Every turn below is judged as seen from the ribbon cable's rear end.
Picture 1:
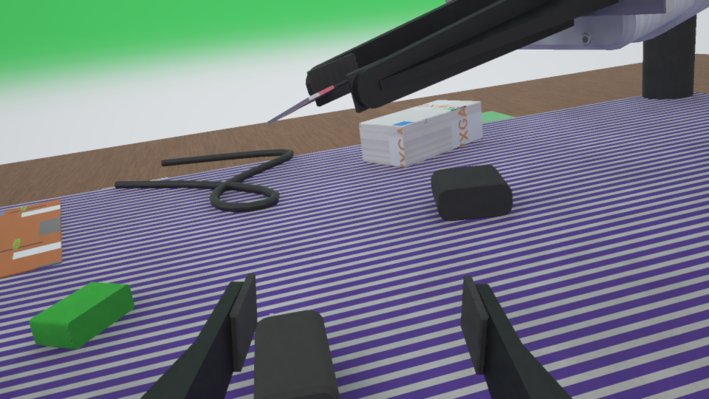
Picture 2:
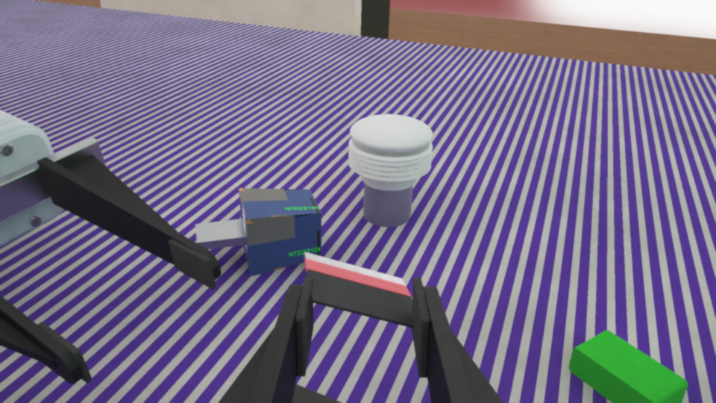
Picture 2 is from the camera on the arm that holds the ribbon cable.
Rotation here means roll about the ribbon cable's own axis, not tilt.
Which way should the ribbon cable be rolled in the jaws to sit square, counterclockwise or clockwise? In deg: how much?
Counterclockwise, 19°

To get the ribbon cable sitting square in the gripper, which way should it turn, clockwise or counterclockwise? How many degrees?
Counterclockwise, 19°
